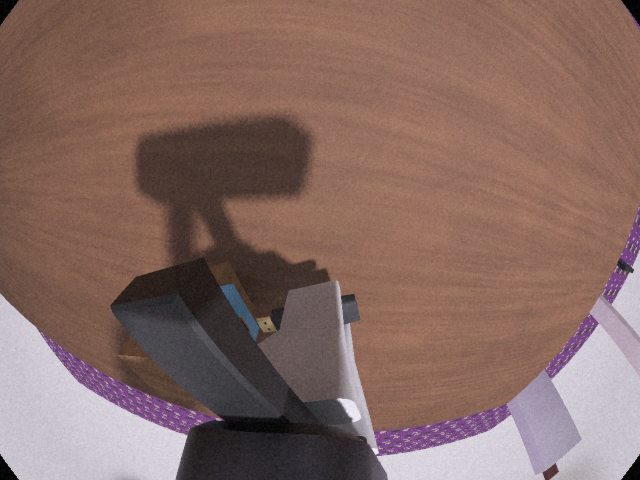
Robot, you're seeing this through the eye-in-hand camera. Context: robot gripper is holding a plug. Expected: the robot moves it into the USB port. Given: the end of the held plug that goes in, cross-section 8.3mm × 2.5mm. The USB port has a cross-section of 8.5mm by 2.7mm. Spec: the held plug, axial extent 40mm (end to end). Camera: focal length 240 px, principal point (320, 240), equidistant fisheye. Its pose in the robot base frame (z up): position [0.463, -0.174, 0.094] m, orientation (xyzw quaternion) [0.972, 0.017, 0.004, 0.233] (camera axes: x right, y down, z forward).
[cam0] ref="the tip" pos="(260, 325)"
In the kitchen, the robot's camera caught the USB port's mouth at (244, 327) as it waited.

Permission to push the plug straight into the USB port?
Yes. It's lined up and straight, so push it straight in.
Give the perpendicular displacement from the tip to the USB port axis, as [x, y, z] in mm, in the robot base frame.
[0.0, 0.0, 0.0]
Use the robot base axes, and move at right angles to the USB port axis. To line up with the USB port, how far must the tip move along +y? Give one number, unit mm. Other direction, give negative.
0
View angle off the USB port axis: 61°
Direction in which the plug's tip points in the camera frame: [-0.96, 0.24, 0.12]
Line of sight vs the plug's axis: 65°
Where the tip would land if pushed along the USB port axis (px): (244, 327)
